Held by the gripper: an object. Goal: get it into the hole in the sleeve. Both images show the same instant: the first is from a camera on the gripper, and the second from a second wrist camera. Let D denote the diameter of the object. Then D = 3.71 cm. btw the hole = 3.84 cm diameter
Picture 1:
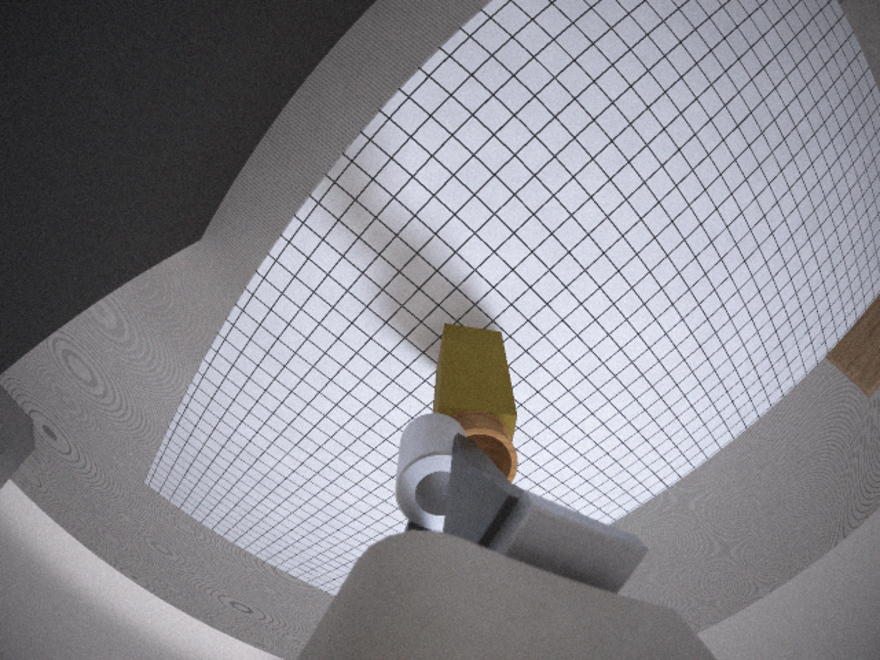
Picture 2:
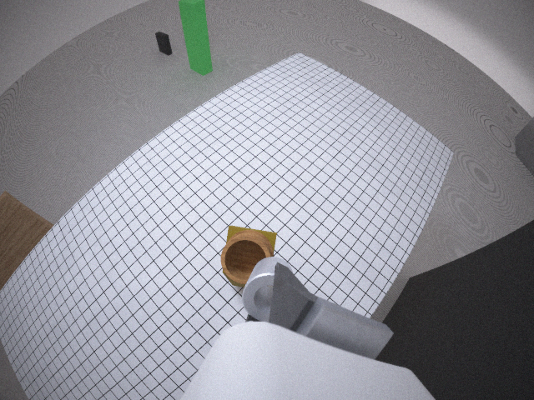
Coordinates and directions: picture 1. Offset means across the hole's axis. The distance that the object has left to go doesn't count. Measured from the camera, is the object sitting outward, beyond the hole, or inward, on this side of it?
Inward

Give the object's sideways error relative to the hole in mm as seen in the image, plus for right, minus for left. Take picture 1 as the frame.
-21.5 mm

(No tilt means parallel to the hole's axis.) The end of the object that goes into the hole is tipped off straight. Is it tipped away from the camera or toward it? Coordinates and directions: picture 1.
toward

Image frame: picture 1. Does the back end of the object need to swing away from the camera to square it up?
No

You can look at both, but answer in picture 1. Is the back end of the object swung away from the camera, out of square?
Yes
